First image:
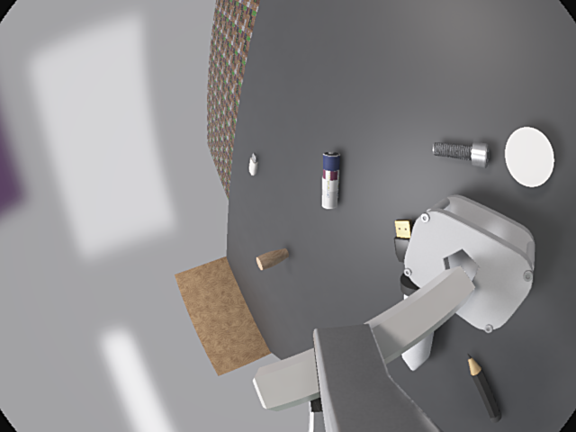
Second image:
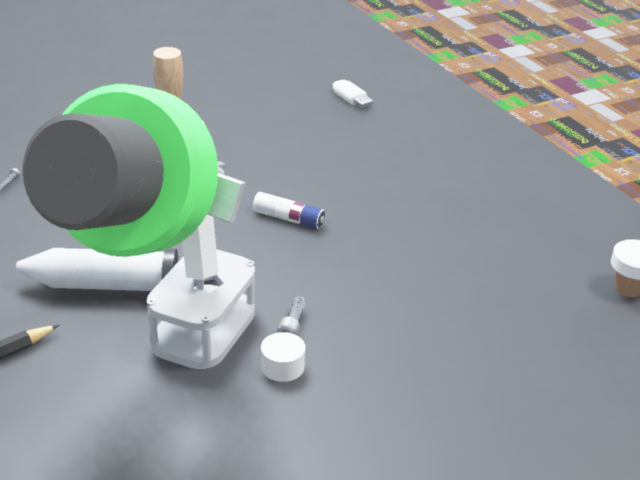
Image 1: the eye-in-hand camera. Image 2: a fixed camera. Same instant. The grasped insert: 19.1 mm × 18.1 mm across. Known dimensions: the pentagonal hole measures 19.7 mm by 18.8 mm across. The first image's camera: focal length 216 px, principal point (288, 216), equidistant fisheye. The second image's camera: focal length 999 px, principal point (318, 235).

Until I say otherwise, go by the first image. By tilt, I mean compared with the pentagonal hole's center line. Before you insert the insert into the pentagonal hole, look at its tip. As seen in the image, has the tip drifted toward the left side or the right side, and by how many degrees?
The right side, 12 degrees
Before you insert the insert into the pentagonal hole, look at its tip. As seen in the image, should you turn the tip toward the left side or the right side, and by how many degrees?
The left side, 12 degrees
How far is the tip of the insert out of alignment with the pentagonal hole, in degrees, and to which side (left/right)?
12 degrees, right
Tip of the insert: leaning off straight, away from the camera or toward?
Toward
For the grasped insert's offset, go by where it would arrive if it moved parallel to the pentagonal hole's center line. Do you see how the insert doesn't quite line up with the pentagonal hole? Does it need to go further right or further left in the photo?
It needs to go further left.
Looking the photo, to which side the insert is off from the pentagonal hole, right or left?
Right
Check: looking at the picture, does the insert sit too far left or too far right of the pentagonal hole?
Too far right
